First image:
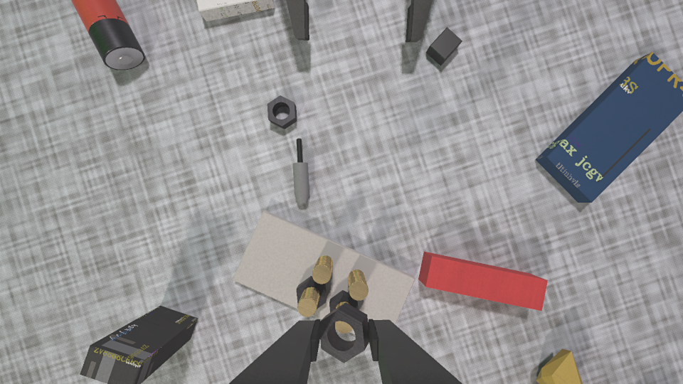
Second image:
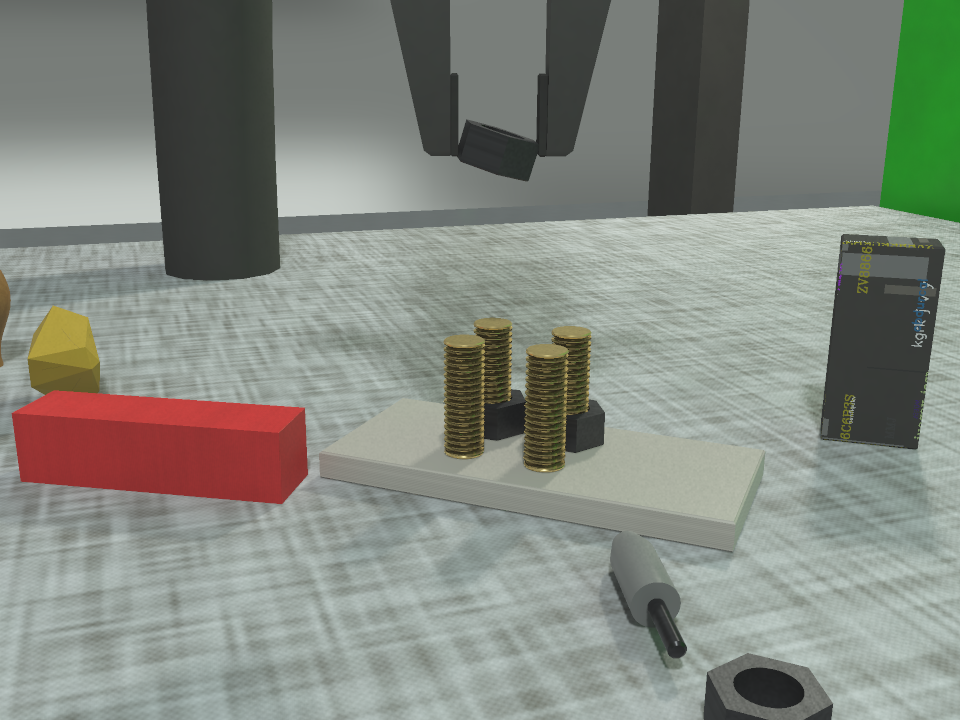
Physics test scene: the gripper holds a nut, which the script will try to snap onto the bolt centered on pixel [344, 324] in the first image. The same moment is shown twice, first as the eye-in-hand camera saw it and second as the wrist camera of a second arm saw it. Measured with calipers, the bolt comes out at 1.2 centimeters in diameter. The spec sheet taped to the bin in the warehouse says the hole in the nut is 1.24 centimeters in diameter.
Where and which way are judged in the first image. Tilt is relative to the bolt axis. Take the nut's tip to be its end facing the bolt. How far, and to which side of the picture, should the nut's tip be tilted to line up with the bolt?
17° to the left

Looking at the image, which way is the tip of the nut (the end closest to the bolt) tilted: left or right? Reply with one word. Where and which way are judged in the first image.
right

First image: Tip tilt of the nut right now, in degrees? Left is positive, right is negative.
-17°

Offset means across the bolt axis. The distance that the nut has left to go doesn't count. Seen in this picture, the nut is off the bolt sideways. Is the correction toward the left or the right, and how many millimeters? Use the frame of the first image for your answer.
Toward the left, 1.8 mm

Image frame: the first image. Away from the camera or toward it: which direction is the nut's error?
Toward the camera.
